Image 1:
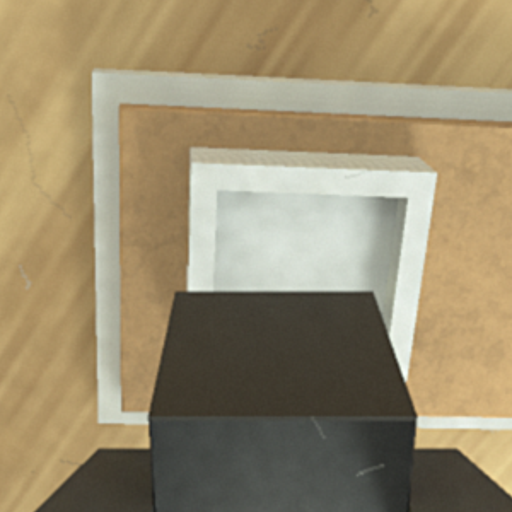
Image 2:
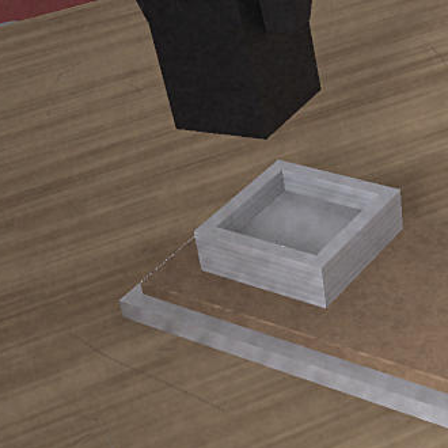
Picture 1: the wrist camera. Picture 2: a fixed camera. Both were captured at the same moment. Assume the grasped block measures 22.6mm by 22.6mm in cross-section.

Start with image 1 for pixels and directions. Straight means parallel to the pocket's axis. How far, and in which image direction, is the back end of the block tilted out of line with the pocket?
4° to the left

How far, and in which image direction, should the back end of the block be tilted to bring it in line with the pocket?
4° to the right

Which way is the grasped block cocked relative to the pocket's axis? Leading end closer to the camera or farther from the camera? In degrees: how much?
1° farther

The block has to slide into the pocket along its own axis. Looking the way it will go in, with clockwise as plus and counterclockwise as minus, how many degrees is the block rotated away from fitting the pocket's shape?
-3°

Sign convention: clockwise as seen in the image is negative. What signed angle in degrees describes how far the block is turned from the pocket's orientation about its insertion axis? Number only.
3

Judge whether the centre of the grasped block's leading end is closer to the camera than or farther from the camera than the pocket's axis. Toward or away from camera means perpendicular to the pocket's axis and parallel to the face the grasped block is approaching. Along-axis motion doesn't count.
farther

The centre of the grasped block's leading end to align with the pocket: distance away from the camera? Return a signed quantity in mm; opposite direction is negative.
-0.6
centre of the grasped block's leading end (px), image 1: x=273, y=379
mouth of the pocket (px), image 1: x=305, y=286
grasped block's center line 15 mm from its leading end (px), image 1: x=276, y=439
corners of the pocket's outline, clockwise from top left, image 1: x=217, y=190, x=408, y=197, x=385, y=371, x=209, y=368
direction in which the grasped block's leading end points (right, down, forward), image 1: [0.00, -0.45, 0.89]
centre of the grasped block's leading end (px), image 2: x=249, y=110
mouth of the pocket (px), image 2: x=298, y=210
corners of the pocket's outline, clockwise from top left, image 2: x=215, y=226, x=282, y=169, x=379, y=193, x=316, y=255
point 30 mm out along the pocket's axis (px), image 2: x=282, y=88
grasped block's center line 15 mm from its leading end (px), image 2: x=234, y=43
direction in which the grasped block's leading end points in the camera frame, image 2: [0.15, 0.80, 0.59]
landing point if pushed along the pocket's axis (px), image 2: x=264, y=210
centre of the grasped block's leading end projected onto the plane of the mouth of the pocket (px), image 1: x=255, y=306
